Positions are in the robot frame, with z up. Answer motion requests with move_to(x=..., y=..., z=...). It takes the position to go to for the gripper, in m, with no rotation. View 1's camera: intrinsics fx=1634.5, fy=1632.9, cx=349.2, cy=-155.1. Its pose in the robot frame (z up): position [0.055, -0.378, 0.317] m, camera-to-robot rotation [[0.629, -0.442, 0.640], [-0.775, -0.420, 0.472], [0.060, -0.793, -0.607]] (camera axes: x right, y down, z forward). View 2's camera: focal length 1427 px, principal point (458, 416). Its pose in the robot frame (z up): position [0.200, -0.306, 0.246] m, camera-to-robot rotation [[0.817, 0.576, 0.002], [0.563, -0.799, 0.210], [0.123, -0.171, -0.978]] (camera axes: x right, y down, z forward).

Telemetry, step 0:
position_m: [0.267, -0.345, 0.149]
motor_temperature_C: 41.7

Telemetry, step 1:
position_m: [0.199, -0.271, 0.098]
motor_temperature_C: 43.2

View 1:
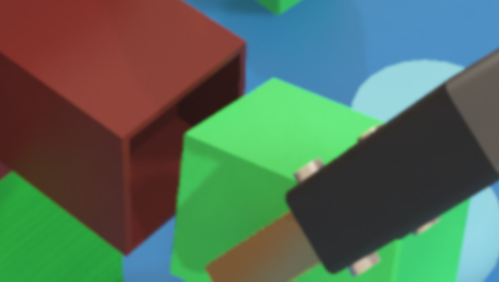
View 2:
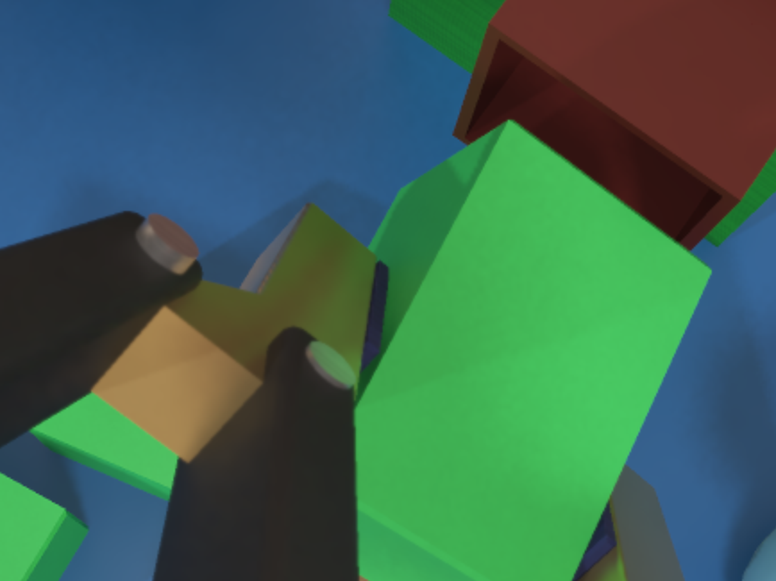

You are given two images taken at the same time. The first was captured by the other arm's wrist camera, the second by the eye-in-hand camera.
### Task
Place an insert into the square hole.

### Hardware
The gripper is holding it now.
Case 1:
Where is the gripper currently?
[0.199, -0.271, 0.098]

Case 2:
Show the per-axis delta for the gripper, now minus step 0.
[-0.068, 0.074, -0.051]

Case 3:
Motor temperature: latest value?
43.2 C
